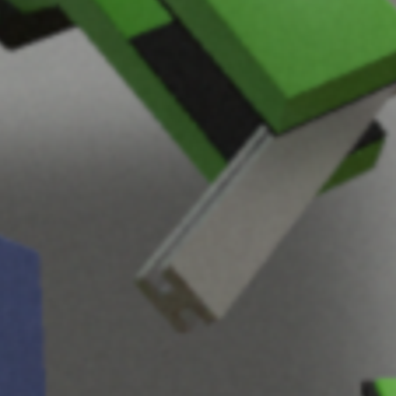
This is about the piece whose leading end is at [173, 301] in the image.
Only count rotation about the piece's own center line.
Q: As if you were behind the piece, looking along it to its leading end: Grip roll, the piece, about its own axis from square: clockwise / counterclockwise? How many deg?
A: counterclockwise, 29°

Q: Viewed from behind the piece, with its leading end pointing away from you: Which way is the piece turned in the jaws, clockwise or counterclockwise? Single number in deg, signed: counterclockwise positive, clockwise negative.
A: 29

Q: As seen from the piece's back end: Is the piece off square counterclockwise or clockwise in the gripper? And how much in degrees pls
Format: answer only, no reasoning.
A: counterclockwise, 29°

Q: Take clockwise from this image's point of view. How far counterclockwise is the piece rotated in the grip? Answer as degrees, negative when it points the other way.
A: -29
